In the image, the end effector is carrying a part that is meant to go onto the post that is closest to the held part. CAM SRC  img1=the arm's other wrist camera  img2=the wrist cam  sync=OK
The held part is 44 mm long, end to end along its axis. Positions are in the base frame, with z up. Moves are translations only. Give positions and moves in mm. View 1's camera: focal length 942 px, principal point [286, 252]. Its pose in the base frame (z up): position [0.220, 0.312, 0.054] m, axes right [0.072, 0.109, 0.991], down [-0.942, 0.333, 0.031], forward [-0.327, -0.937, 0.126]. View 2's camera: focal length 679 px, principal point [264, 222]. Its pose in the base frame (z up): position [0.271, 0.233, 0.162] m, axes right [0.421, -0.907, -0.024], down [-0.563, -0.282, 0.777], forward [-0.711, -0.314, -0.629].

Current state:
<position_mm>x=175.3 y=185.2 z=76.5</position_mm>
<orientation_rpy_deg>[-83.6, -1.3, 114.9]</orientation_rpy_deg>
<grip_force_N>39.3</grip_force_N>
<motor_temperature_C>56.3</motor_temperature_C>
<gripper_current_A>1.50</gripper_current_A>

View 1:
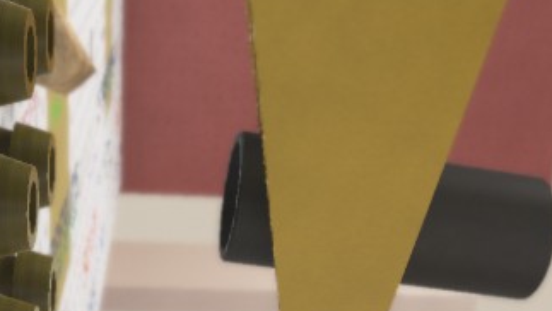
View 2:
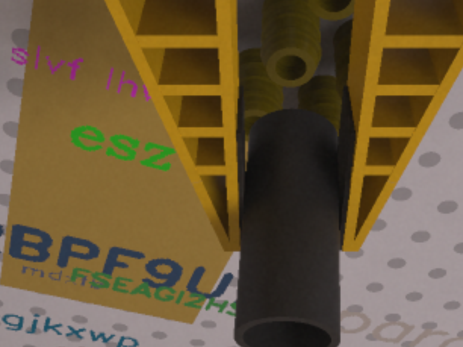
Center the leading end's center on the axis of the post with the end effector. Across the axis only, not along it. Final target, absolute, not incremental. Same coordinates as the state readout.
x=172.3 y=184.2 z=76.5

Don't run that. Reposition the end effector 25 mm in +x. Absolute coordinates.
x=200.3 y=185.2 z=76.5
